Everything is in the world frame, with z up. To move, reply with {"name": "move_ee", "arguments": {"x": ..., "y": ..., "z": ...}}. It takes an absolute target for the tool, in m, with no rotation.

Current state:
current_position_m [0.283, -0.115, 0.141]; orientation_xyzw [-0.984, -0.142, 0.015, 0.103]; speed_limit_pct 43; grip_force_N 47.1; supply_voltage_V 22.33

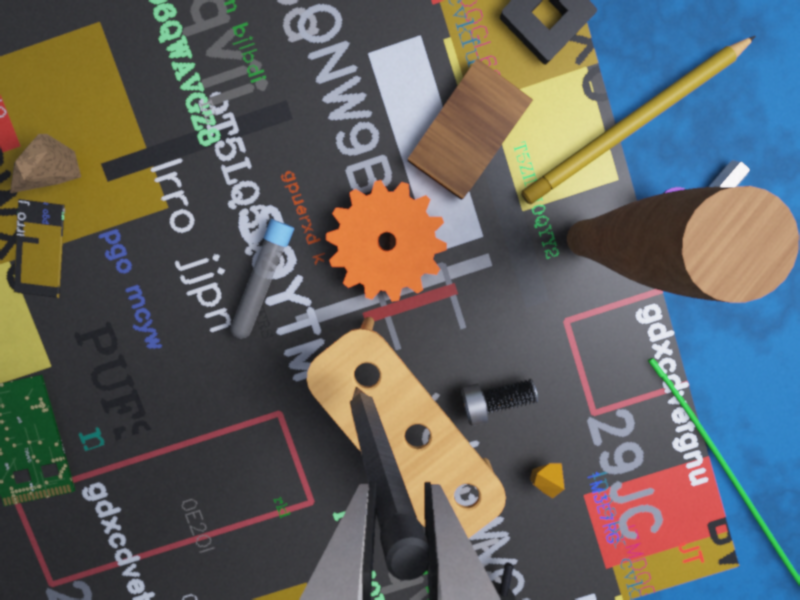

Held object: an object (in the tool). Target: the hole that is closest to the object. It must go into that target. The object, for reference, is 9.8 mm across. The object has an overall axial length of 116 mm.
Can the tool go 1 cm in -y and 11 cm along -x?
{"name": "move_ee", "arguments": {"x": 0.173, "y": -0.125, "z": 0.141}}
